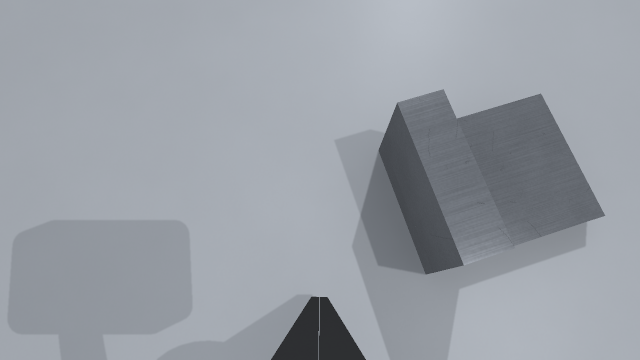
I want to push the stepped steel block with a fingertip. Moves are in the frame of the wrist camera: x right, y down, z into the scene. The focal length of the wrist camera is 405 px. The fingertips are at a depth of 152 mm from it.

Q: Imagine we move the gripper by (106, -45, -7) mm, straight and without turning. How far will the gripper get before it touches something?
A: About 40 mm

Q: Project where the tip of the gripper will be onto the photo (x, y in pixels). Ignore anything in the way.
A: (612, 189)

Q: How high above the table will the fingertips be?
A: 29 mm

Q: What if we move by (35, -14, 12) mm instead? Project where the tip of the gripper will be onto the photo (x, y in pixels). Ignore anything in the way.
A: (405, 264)

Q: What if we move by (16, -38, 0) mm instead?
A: (361, 206)

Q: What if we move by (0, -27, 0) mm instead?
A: (319, 237)

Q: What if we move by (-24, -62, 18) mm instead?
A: (263, 147)

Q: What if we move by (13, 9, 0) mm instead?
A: (353, 331)

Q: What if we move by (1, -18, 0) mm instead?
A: (321, 260)
